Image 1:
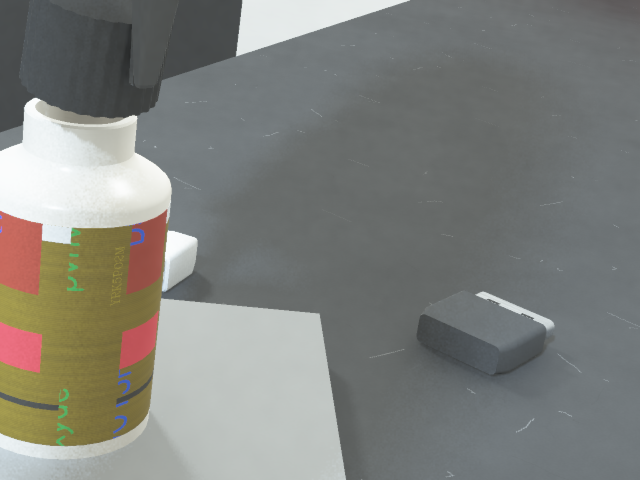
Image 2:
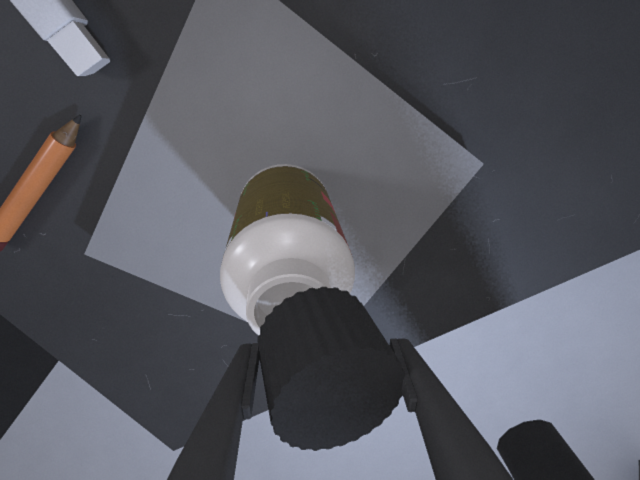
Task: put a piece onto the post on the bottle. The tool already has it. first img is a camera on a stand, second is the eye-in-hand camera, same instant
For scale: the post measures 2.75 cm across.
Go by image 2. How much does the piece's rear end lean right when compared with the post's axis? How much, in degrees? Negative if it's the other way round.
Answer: 9.8
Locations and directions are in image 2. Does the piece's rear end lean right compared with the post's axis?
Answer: Yes
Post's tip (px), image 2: (290, 312)
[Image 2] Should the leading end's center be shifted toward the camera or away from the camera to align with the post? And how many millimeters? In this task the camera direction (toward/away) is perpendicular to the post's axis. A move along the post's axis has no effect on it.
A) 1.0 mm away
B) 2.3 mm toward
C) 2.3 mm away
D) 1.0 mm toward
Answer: B
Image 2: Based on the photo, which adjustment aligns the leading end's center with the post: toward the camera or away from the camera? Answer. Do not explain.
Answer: Toward
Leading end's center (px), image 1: (89, 85)
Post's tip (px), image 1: (81, 109)
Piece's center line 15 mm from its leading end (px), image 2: (330, 373)
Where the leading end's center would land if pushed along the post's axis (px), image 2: (311, 315)
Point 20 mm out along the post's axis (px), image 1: (87, 30)
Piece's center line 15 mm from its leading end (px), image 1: (99, 28)
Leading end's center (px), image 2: (314, 334)
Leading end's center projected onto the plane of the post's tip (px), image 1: (87, 118)
